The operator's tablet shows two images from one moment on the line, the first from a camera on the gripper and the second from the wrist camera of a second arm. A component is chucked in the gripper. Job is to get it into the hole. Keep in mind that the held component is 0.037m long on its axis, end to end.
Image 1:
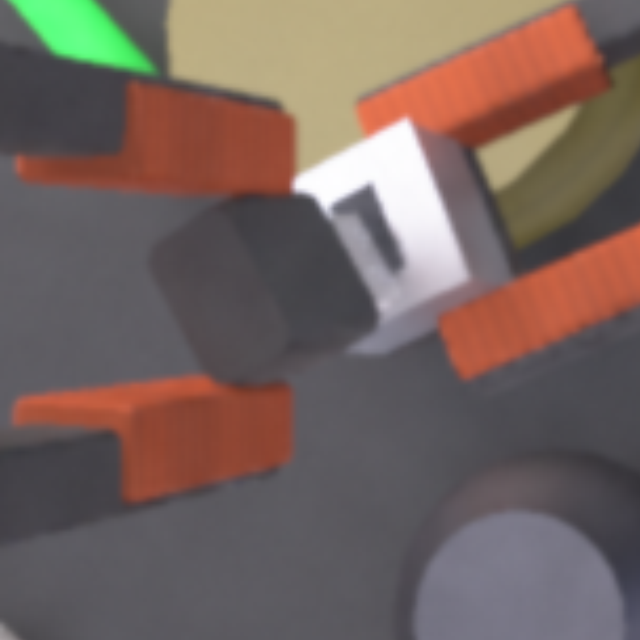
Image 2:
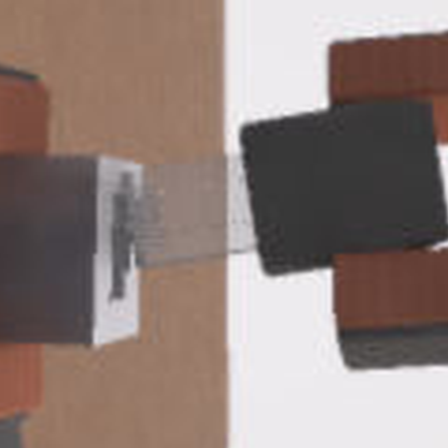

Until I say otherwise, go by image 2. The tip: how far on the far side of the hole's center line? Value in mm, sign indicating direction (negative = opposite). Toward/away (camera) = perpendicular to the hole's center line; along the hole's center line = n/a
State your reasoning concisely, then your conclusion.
Image 2: tip at (133, 219), hole at (119, 250)
Image 1: tip at (359, 268), hole at (366, 234)
Let g be the gap along the axis, d the offset away from image 2's camera, and s the offset downward in image 2
s ≈ -3.7 mm
In image 2 it looks 1.6 mm out along the axis: 0.97 g + 0.25 d = 1.6
In image 1 it looks 4.1 mm across the axis (down is positive): 0.61 d - 0.79 s = 4.1
Solving: g = 1.2 mm, d = 1.9 mm
So: 1.9
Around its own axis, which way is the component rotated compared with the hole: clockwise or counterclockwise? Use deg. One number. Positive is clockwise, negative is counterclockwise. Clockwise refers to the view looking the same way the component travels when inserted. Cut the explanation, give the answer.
-5
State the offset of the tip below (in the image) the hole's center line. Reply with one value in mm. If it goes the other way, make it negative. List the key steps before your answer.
Tip at (133, 219), hole at (119, 250)
Gap along the axis ≈ 1.2 mm
Pushed straight in, it lands at (123, 219)
Its miss has a component of 31.1 px toward the top of the picture
Scale that way ≈ 8.36 px/mm
Offset = 31.1 / 8.36 = 3.7 mm
So: -3.7
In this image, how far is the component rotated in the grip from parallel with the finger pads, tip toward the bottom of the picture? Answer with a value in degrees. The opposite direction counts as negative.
4
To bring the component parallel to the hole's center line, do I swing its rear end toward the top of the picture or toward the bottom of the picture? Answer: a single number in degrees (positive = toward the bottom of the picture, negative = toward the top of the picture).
11
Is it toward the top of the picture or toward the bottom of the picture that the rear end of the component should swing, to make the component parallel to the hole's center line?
Down
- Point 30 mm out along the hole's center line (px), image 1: (240, 203)
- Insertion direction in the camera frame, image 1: [0.37, 0.07, 0.93]
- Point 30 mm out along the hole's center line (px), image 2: (371, 258)
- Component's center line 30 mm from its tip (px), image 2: (380, 179)
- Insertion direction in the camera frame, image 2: [-0.98, -0.03, 0.17]
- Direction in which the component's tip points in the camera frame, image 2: [-0.97, 0.16, 0.16]
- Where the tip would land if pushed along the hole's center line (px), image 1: (363, 269)
